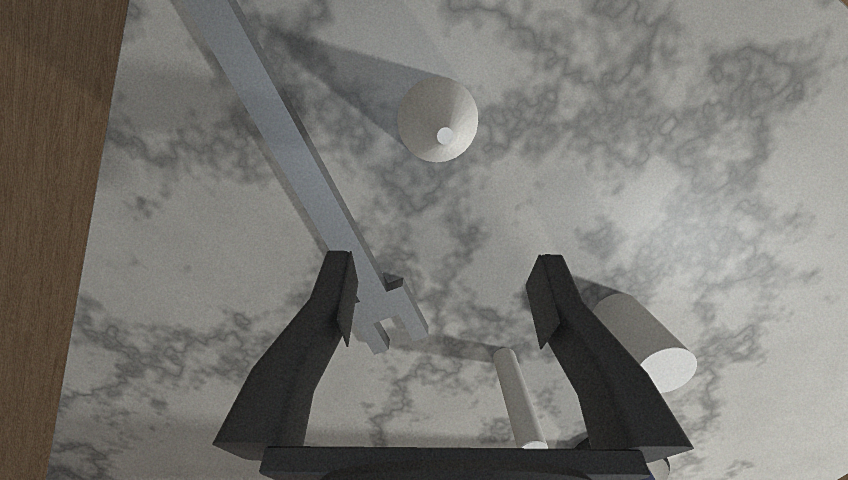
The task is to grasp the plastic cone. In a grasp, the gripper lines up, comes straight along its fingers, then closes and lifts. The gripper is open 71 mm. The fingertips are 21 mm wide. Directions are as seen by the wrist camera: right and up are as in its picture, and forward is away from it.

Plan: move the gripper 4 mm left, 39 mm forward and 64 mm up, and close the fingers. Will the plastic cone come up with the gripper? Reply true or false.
true

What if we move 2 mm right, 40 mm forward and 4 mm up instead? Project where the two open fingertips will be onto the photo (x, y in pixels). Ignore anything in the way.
(375, 253) and (511, 256)

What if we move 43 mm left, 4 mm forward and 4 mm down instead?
(253, 276) and (425, 279)
